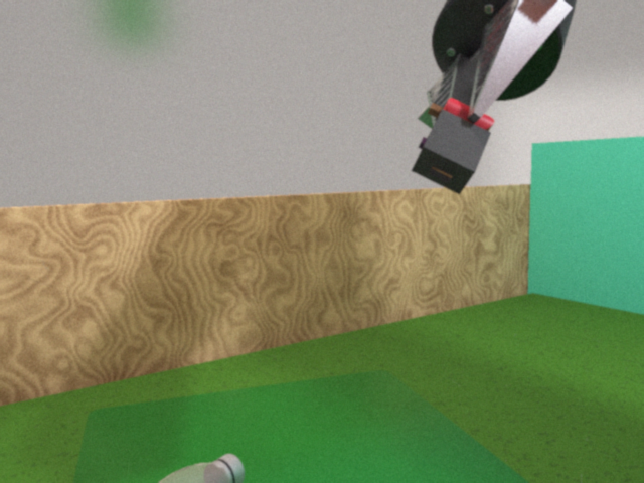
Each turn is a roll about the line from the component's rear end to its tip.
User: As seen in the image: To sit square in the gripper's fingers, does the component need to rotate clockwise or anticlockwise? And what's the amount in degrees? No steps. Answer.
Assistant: Clockwise, 13°
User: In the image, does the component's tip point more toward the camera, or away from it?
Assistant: Toward
